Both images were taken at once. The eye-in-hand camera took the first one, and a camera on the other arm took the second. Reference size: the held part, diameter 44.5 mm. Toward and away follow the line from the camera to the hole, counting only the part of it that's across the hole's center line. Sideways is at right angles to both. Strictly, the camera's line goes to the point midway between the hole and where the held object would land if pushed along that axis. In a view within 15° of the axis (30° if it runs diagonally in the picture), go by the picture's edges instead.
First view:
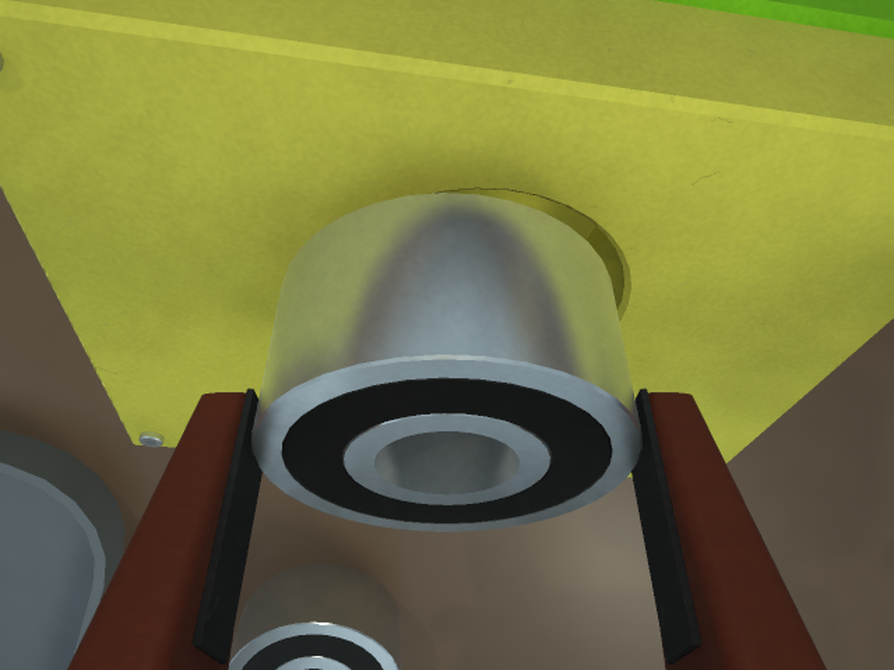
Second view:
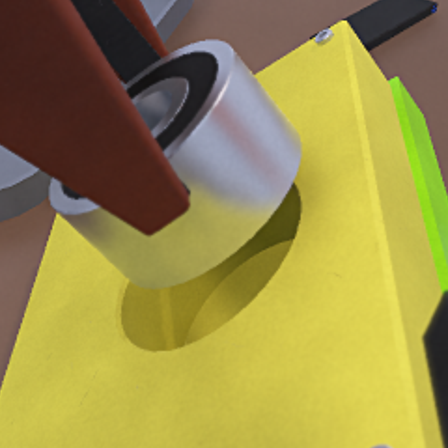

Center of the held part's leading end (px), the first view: (447, 318)
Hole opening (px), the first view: (474, 306)
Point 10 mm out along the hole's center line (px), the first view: (476, 360)
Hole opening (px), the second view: (203, 255)
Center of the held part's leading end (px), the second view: (206, 199)
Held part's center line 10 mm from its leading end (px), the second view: (175, 165)
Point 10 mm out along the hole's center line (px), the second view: (172, 223)
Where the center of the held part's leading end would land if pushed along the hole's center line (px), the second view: (230, 224)
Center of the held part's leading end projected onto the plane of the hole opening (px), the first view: (447, 275)
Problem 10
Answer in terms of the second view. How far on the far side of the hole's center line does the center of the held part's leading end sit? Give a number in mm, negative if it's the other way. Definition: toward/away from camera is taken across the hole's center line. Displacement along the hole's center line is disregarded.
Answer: 1.6
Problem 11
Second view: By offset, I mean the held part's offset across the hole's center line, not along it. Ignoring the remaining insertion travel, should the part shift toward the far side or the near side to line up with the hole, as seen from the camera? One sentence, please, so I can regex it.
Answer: It should shift toward the near side.
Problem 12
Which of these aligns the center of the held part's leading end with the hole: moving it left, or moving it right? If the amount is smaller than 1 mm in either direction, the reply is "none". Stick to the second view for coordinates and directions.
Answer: Left
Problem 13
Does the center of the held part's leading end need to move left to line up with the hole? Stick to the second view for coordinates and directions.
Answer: Yes
